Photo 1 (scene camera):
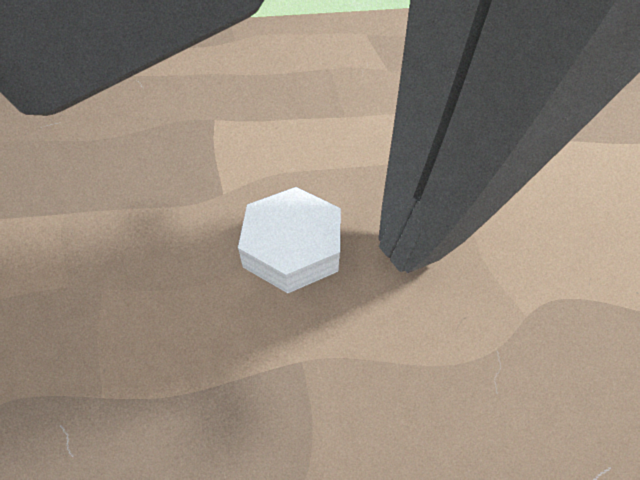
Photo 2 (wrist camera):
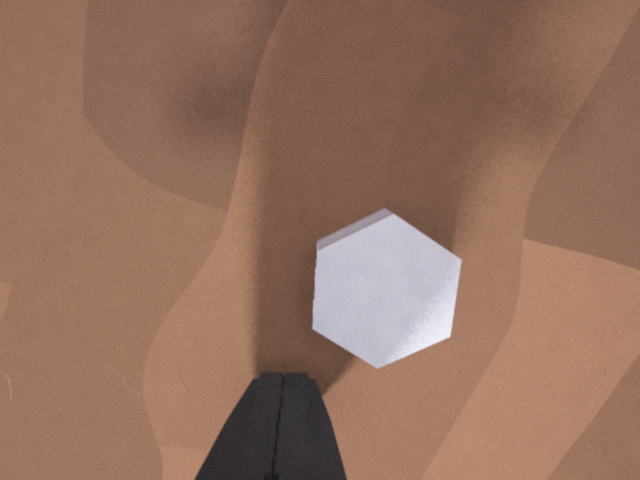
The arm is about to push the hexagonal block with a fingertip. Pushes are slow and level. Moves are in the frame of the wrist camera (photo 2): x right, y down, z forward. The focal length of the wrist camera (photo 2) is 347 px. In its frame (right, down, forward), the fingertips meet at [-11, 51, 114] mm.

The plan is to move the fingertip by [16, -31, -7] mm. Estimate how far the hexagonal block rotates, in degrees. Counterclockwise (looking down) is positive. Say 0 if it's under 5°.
-7
